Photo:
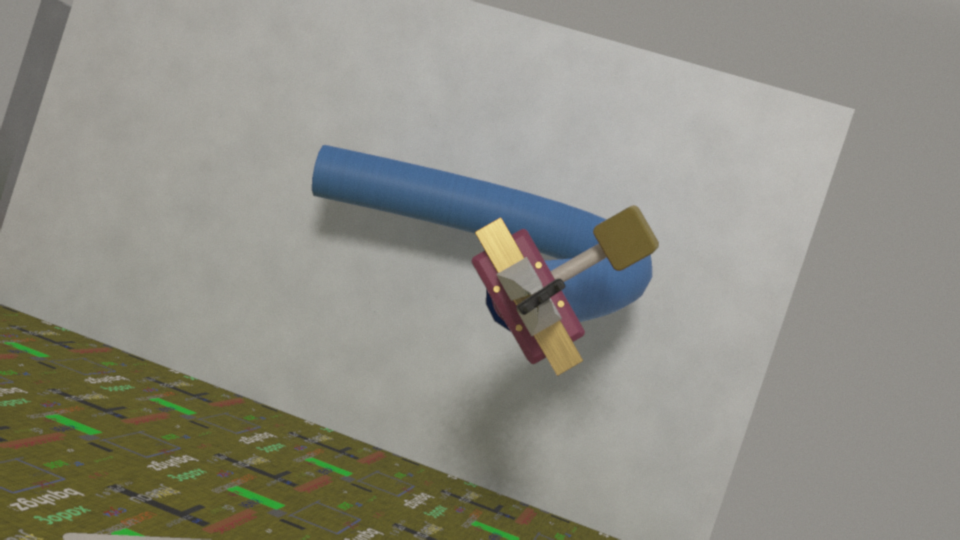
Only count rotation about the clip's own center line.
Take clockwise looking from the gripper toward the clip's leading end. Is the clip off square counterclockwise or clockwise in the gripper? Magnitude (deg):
Clockwise, 4 deg
